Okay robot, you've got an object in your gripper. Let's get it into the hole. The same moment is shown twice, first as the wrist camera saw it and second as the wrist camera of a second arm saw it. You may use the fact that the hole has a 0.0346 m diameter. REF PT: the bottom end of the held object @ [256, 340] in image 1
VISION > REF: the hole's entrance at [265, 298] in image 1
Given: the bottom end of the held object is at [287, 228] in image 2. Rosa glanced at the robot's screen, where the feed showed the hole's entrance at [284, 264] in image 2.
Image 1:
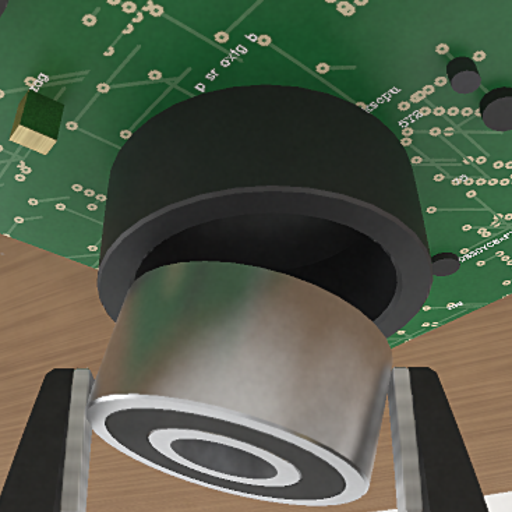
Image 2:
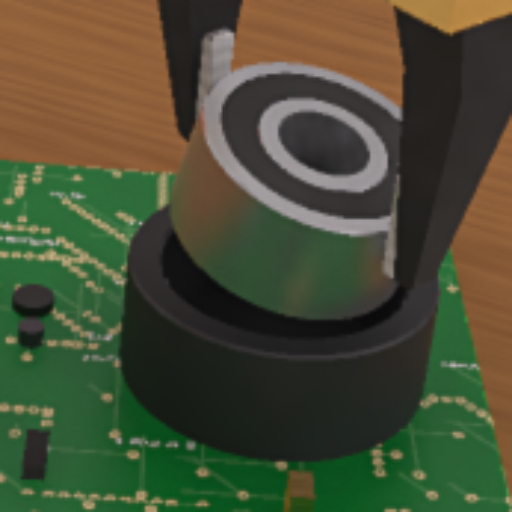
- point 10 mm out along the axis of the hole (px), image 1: [268, 367]
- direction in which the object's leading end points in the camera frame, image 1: [0.26, -0.90, 0.35]
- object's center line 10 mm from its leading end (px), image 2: [310, 174]
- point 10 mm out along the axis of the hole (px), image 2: [292, 202]
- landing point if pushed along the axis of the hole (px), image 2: [281, 272]
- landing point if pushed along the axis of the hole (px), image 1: [255, 291]
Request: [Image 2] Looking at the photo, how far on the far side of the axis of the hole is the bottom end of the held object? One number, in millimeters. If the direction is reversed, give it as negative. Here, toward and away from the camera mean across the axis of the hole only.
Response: -2
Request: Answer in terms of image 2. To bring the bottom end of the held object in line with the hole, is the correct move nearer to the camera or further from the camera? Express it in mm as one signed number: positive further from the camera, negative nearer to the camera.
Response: 2
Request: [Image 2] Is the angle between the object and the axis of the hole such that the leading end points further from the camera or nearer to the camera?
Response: further
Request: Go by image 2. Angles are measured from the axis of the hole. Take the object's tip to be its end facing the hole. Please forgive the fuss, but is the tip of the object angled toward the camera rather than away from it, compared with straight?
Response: No
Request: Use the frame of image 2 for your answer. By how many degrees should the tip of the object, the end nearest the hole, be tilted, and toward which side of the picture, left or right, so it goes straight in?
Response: 12° to the right
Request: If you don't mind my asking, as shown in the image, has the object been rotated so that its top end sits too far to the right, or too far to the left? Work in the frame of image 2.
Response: Its top end sits 12° too far to the right.
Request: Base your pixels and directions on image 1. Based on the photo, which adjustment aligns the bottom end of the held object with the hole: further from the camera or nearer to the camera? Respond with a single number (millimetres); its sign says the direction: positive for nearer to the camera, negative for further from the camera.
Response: -2
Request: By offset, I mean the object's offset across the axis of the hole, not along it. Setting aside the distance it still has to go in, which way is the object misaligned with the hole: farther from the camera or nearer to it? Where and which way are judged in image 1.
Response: Nearer
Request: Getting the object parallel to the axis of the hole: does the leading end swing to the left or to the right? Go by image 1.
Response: left
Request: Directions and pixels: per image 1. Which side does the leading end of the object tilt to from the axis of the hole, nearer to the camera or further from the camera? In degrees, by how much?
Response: 1° nearer
